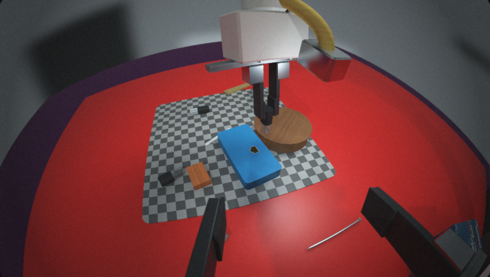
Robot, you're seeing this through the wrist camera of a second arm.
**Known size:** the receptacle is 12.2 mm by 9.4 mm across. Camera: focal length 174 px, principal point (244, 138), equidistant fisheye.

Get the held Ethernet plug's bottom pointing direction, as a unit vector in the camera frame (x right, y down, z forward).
[0.00, 0.73, 0.68]
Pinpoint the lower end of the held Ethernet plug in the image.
(265, 131)
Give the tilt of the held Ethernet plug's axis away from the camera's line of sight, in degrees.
50
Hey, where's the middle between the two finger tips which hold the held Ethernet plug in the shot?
(266, 115)
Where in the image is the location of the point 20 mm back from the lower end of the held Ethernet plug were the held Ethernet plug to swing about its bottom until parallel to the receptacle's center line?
(266, 118)
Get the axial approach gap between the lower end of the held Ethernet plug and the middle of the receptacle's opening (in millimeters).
31
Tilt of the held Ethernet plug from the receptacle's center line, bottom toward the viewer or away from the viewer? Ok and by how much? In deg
0 degrees
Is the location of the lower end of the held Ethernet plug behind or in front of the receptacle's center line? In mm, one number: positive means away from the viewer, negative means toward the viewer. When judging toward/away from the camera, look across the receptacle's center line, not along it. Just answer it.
3
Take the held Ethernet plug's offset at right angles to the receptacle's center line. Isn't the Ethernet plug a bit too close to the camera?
No
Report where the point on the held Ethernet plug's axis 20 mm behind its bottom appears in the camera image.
(266, 118)
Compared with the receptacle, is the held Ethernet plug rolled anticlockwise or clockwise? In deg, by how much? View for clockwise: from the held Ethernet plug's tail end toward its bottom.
Can't tell exactly from this view: somewhere between 14 degrees clockwise and 24 degrees anticlockwise. A closer look or another angle would help.
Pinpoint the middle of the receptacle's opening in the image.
(254, 149)
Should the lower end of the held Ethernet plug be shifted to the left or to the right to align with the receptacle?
left
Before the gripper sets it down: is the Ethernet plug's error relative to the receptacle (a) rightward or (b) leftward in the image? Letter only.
a
